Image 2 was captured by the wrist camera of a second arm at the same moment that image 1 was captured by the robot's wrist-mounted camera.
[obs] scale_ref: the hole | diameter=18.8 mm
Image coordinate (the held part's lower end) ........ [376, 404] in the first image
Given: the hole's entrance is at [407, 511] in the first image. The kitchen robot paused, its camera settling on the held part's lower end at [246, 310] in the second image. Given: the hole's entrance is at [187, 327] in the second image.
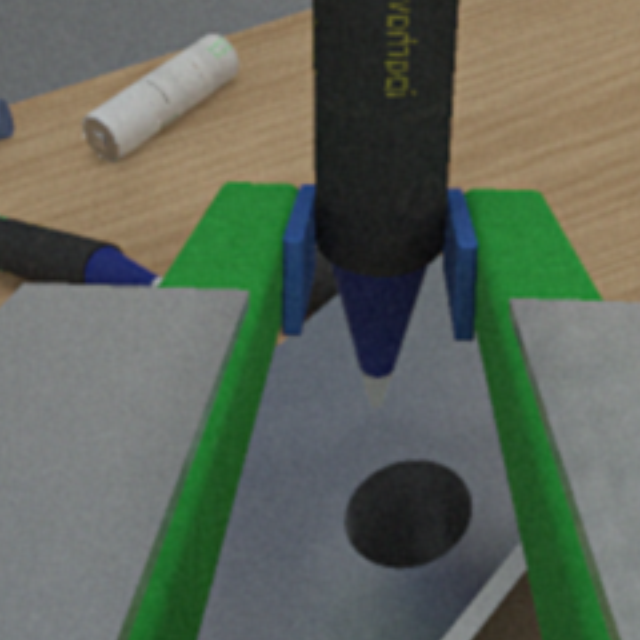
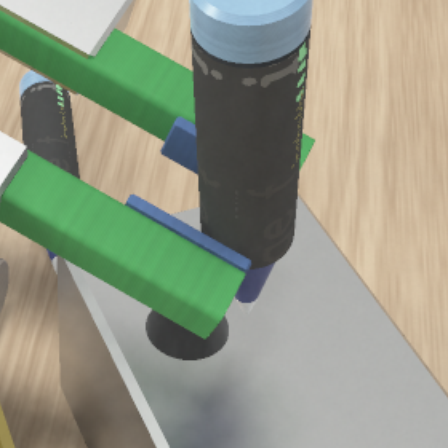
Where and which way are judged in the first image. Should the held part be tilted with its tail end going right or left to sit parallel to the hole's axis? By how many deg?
left, 13°
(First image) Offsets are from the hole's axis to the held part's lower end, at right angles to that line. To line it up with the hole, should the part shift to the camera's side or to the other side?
the camera's side
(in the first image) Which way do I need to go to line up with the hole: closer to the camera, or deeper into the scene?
Closer to the camera.
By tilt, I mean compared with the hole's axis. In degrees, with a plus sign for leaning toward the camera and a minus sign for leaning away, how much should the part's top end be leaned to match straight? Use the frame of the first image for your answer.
-4°
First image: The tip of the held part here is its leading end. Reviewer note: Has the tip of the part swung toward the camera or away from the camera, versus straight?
The tip has swung 4° away from the camera.
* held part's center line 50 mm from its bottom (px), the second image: [248, 171]
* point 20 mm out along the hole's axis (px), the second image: [193, 266]
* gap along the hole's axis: 10 mm
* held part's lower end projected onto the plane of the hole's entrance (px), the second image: [241, 338]
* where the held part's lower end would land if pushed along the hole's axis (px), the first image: [388, 449]
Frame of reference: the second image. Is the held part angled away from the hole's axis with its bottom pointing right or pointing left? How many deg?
right, 5°
